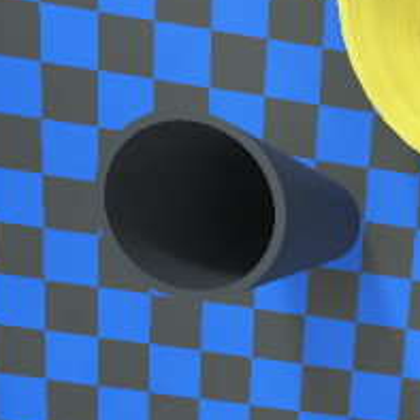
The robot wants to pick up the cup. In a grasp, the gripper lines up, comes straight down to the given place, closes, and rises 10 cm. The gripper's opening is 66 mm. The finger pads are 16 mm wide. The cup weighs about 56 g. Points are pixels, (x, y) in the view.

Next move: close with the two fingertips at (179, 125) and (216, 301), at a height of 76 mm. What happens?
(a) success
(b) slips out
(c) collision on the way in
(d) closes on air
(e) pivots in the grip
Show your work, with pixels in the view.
Way in: clear.
The fingers overlap it by 28 mm from their tips.
Width at the pads: 59 mm
Once gripped, the pads press on it about 10° from head-on.
Weight: about 56 g
Center of mass: (268, 215), 15 mm horizontally from the middle of where it's gripped
The pads can hold that.
Answer: a
